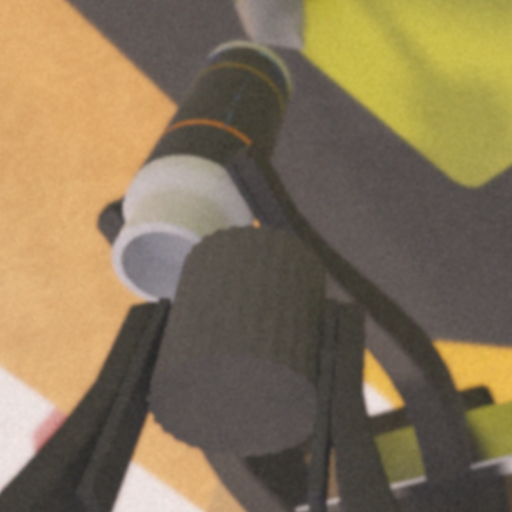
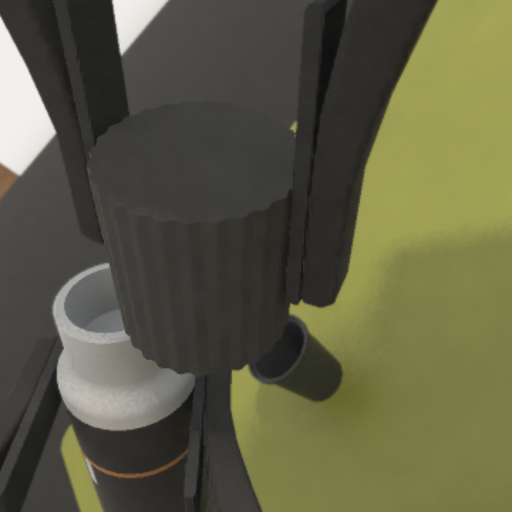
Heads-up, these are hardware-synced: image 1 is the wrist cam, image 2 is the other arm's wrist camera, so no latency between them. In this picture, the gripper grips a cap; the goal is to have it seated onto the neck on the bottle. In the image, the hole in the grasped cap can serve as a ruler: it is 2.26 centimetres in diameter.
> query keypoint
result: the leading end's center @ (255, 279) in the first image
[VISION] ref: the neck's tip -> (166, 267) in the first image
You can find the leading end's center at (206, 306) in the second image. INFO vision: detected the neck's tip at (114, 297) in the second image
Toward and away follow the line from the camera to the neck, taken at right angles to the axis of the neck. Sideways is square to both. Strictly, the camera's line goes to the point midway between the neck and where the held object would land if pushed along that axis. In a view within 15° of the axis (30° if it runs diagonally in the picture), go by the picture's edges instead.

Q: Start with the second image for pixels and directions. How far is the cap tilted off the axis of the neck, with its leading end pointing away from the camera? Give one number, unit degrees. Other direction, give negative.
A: 6
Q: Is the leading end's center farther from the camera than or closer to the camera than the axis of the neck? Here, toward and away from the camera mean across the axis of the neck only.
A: Closer
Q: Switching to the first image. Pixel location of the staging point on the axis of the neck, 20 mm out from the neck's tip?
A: (132, 344)
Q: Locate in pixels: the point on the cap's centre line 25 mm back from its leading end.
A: (239, 394)
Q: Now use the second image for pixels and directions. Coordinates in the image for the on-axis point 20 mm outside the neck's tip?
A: (93, 197)
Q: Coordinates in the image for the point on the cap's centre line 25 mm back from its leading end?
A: (199, 173)
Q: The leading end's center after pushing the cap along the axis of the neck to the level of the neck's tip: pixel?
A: (207, 324)
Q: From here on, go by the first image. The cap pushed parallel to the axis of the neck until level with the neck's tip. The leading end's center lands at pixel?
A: (258, 265)
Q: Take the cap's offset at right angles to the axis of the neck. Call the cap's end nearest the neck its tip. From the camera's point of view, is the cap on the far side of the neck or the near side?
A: The near side
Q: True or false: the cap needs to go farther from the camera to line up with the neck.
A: True
